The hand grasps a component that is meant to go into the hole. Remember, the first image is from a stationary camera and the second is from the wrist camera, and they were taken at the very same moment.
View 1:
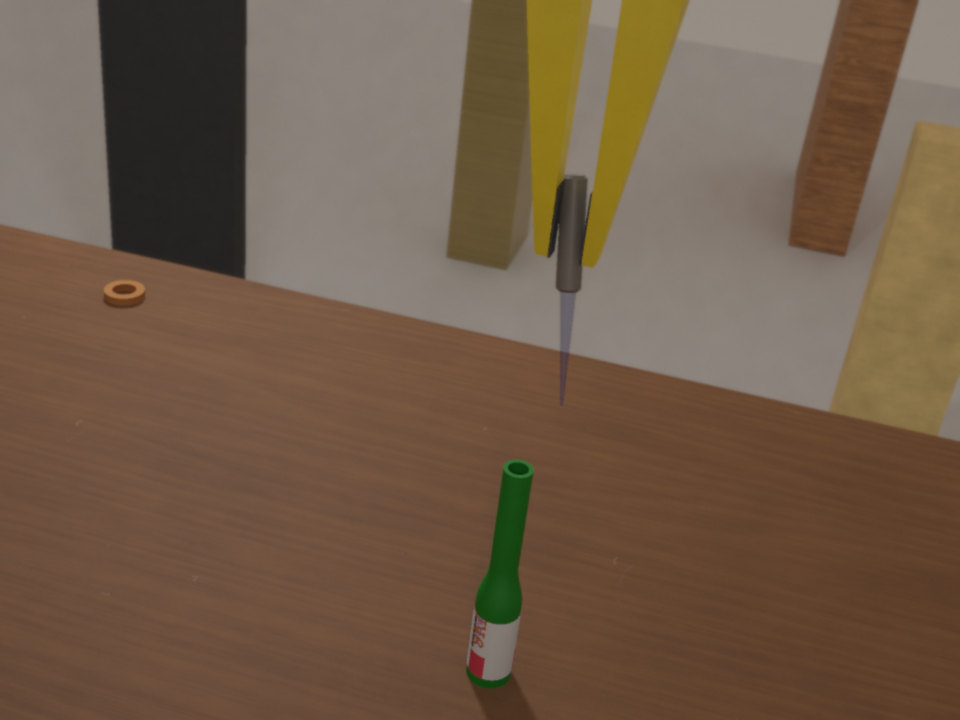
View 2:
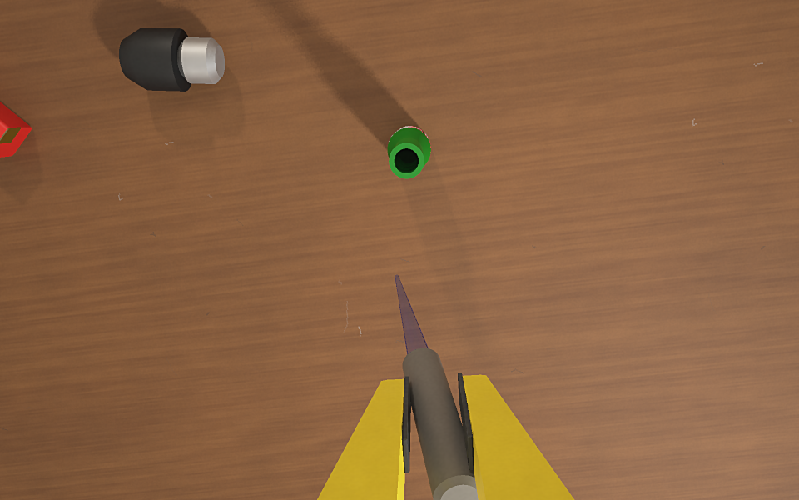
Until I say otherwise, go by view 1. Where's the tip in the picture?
(561,405)
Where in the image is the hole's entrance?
(518,468)
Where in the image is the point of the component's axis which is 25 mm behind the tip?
(565,330)
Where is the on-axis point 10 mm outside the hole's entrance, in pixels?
(522,441)
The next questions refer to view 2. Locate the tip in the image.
(396,276)
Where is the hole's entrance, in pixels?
(406,160)
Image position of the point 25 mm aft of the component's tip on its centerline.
(411,328)
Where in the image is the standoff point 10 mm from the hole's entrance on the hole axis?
(405,163)
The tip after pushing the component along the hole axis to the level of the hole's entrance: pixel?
(397,269)
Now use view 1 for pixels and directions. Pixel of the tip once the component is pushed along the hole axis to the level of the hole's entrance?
(558,424)
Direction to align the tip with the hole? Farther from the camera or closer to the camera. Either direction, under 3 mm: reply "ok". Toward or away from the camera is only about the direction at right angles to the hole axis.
closer
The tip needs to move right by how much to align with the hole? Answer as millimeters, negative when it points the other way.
-10
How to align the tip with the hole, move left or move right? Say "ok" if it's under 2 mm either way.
left
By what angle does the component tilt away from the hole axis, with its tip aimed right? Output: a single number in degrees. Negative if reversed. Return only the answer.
5.6
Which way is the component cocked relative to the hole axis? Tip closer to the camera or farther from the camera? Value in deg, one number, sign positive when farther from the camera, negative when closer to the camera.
-15.9
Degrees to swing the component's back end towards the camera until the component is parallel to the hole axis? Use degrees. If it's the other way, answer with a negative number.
15.9
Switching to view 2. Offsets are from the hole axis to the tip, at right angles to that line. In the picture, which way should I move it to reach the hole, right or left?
right
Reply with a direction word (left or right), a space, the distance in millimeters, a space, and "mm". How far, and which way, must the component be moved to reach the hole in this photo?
right 2 mm
